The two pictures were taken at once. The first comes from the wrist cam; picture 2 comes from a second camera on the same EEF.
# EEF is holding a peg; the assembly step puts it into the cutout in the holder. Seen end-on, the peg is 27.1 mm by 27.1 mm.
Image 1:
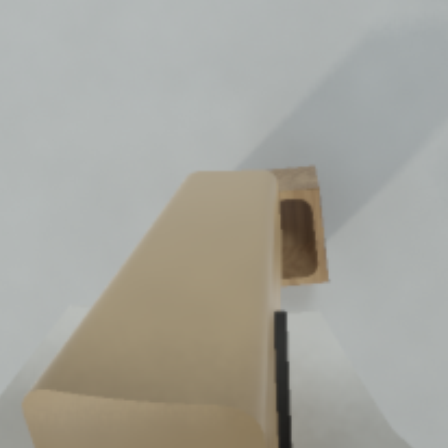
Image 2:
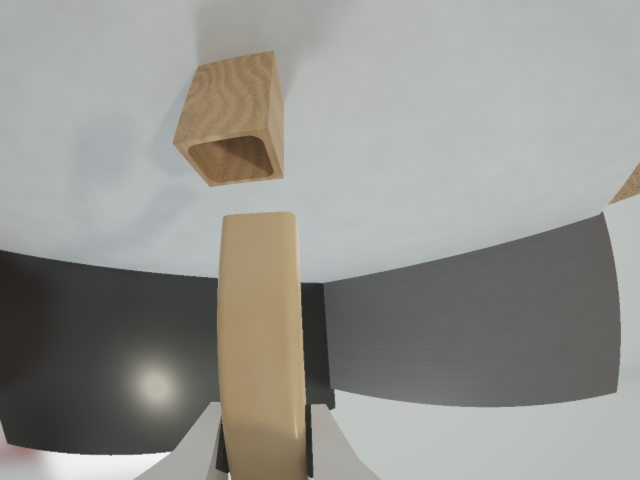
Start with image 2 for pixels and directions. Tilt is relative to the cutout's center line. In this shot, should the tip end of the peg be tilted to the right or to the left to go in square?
It should be tilted to the left.
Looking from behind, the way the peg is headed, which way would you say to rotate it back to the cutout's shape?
Counterclockwise.
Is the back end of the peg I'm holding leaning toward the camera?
Yes.
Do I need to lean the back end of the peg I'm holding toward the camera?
No.
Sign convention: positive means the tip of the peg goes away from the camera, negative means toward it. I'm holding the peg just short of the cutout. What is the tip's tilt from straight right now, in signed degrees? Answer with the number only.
4
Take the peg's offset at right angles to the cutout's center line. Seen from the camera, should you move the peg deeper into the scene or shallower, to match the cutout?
Shallower
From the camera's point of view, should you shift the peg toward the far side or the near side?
The near side
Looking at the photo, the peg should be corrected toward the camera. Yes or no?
Yes
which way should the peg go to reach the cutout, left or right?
left
